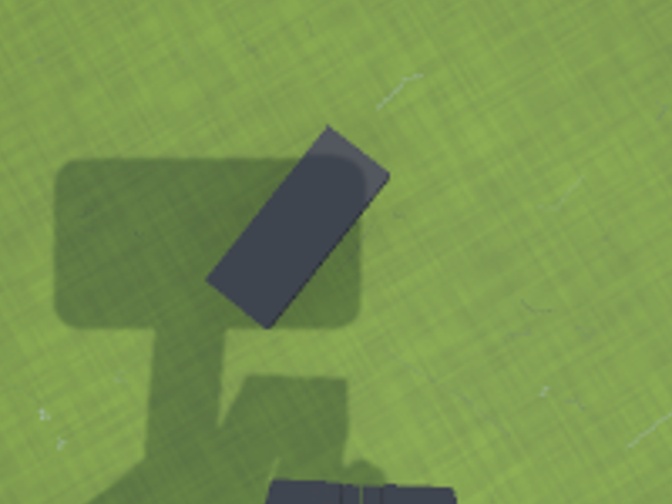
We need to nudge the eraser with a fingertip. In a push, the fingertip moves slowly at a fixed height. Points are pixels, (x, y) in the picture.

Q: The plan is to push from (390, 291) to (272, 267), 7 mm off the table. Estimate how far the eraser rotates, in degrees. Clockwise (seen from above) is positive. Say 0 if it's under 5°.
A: 38
